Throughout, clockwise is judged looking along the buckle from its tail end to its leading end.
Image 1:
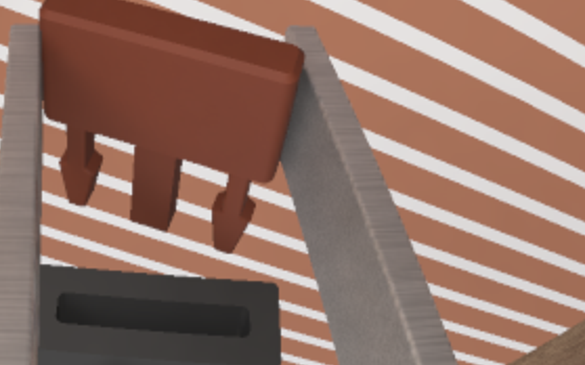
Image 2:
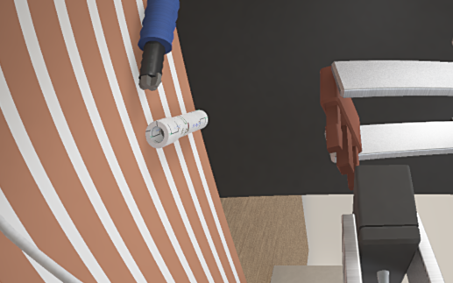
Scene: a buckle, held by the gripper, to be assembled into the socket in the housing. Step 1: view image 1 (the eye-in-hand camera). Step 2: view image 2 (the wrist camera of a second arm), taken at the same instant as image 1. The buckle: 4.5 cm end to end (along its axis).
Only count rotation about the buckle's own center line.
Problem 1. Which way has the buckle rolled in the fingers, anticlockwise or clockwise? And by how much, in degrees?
Clockwise, 24°

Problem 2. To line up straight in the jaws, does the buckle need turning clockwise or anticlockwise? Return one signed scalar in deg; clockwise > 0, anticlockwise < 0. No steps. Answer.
-24
